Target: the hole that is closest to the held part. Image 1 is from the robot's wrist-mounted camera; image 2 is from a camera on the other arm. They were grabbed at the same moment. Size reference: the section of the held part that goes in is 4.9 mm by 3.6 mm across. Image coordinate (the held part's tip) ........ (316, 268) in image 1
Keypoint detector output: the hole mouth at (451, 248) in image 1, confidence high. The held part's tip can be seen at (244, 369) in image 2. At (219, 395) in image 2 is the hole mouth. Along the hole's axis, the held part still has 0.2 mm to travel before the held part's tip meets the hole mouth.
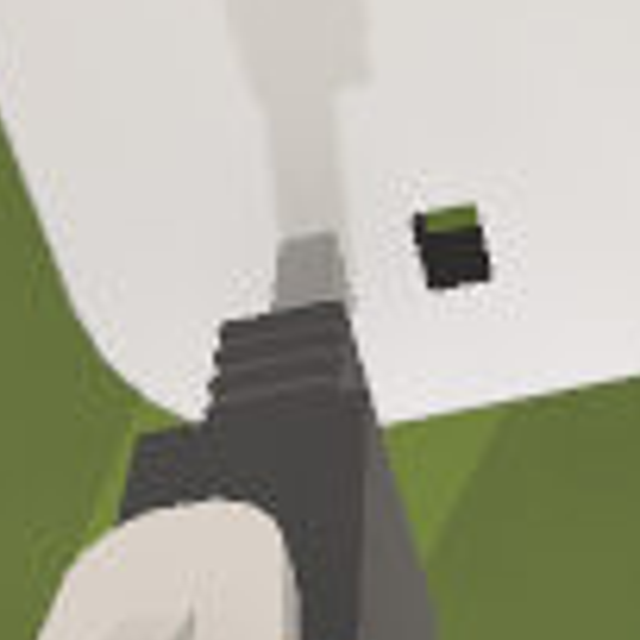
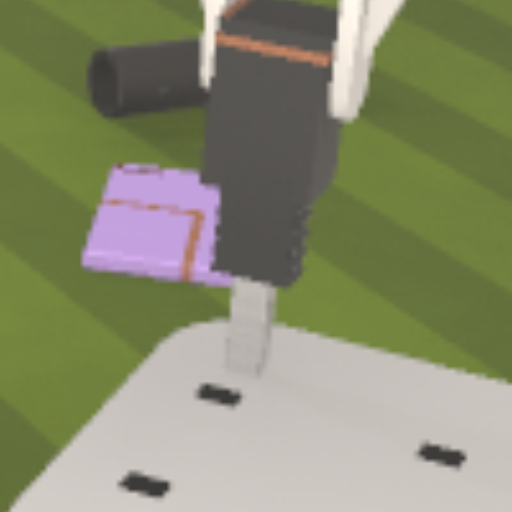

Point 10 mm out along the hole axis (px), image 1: (454, 329)
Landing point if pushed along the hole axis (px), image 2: (244, 370)
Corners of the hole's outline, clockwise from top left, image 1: (408, 215), (475, 201), (494, 279), (428, 293)
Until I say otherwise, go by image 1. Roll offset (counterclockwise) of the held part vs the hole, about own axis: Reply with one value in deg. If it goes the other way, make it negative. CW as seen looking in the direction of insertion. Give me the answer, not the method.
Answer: 0
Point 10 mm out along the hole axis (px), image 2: (227, 326)
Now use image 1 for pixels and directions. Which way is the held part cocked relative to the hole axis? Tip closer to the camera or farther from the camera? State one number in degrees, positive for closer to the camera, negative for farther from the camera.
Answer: 0
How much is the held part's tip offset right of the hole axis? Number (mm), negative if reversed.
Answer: -8
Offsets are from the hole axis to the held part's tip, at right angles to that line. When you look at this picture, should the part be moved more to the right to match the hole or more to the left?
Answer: right
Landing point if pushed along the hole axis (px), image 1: (317, 267)
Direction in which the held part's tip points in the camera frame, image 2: [-0.07, 0.92, 0.38]
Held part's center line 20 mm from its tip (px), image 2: (261, 232)
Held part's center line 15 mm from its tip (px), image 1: (304, 398)
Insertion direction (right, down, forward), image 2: [-0.07, 0.92, 0.38]
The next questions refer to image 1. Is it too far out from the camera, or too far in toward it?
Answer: Too far out from the camera, 2 mm.
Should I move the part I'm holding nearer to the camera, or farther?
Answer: I should move it nearer.
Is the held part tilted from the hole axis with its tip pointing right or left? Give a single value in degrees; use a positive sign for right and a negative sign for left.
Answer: 0
